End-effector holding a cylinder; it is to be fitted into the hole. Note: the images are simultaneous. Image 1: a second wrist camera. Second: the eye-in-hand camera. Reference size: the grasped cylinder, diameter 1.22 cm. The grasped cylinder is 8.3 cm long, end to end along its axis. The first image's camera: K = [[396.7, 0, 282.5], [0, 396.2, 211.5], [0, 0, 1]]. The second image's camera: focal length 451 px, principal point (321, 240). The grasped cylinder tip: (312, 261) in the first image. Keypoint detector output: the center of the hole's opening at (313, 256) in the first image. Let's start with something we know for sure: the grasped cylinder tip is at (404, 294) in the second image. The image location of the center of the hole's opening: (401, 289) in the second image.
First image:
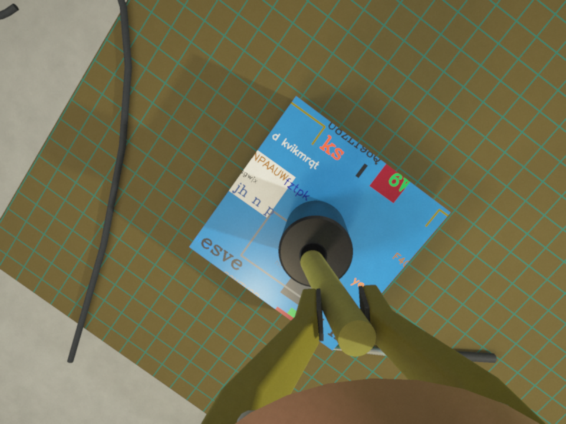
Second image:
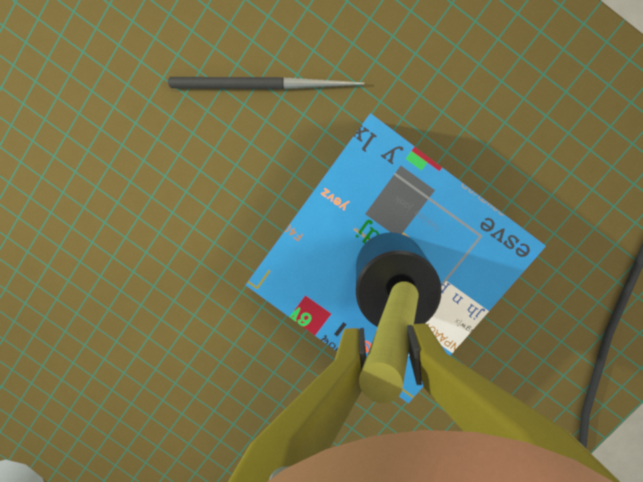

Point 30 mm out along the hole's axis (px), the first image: (312, 274)
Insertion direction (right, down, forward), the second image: [0.08, -0.18, 0.98]
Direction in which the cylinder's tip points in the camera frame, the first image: [-0.10, -0.17, 0.98]
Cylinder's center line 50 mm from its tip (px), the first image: (333, 298)
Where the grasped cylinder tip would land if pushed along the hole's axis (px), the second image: (402, 288)
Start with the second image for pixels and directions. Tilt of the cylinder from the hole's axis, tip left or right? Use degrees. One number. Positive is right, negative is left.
9.9
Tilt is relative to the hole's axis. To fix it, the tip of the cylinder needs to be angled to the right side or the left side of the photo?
It needs to be angled to the left side.
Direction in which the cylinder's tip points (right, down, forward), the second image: [0.26, -0.18, 0.95]
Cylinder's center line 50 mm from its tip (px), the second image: (392, 337)
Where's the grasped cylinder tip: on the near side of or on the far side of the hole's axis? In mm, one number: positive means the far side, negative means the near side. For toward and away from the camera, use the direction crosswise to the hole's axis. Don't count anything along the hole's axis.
-0.1
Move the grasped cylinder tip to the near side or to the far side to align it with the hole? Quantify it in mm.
Far side, 0.1 mm
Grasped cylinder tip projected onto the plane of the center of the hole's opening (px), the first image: (312, 256)
